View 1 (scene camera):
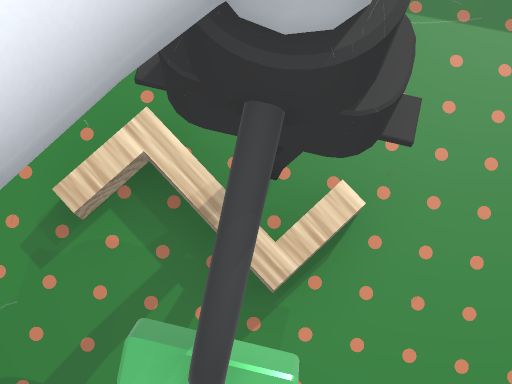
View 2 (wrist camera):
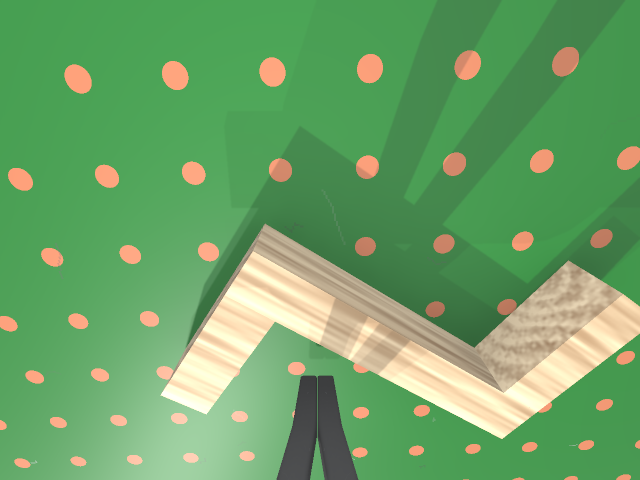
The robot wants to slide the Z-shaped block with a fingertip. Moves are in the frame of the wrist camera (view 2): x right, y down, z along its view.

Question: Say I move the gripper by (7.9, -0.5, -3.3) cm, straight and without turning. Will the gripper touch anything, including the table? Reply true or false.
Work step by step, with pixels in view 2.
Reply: Path of the gripper's tip: (317, 383) to (581, 416)
Height above the table: 1.1 cm to 4.0 cm
After 2.8 cm, a finger hits the Z-shaped block at (408, 389).
Answer: true
